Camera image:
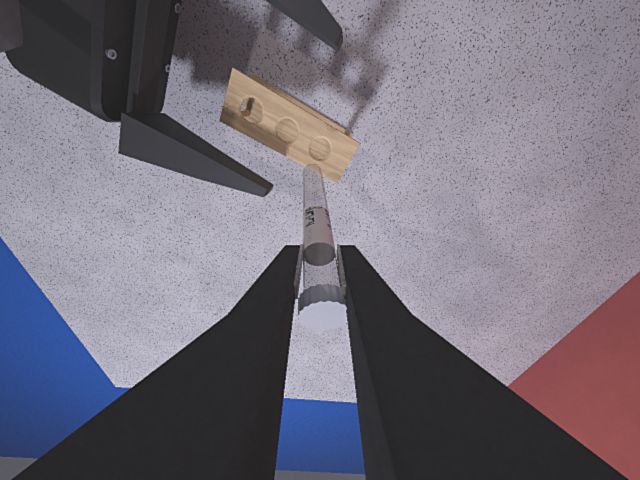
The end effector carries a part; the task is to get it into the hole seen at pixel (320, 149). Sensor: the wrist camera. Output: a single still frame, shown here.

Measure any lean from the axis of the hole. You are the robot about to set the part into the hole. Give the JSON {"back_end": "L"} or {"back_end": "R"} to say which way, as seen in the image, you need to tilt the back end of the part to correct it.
{"back_end": "L"}
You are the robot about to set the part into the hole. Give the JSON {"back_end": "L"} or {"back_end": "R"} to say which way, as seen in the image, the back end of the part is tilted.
{"back_end": "R"}
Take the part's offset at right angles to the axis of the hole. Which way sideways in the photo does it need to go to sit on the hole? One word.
right
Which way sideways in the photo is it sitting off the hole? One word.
left
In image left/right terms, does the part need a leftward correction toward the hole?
No
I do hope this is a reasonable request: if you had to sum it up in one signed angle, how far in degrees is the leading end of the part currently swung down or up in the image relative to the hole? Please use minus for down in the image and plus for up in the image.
+7°
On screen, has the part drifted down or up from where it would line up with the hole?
Down
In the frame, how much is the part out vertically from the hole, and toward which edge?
9.8 mm, toward the bottom edge
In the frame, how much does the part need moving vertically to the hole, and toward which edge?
9.8 mm, toward the top edge
